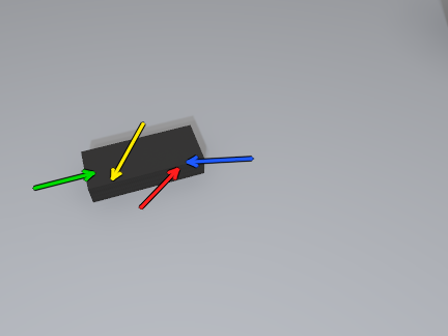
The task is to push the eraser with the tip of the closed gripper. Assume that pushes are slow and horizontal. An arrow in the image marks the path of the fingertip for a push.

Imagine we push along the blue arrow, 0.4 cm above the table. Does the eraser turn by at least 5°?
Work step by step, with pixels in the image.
The push goes from (251, 158) to (188, 162).
In the image, it goes mostly left.
The center of mass is at (143, 162).
The push's line passes through the center of mass.
Pushing left, through the center of mass, slides it with almost no turn.
Answer: No.
